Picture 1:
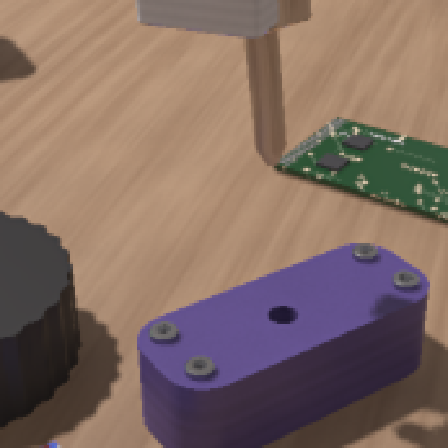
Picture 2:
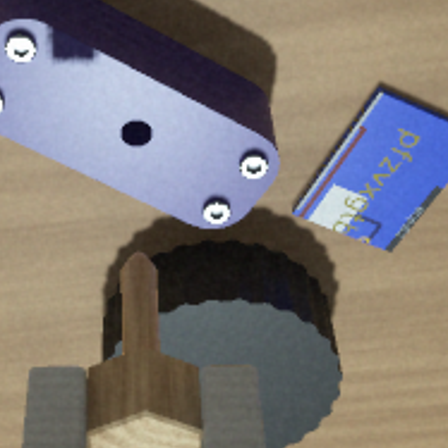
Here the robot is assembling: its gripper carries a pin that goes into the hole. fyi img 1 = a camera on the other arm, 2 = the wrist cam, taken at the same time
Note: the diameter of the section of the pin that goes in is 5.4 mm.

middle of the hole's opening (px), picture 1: (283,314)
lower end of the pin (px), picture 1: (272,162)
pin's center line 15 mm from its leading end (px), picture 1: (264,77)
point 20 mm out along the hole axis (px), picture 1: (285,220)
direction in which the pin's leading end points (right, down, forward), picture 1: [0.07, 0.83, 0.55]
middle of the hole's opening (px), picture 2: (136,133)
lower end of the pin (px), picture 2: (138,256)
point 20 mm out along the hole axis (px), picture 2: (136,203)
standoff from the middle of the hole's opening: 30.5 mm
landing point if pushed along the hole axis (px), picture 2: (138,145)
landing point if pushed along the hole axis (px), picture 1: (270,312)

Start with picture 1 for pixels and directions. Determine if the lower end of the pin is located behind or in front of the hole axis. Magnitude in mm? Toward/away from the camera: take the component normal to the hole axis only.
0.7 mm behind

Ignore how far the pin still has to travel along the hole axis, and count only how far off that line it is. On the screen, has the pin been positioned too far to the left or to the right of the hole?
It has been positioned too far to the left.
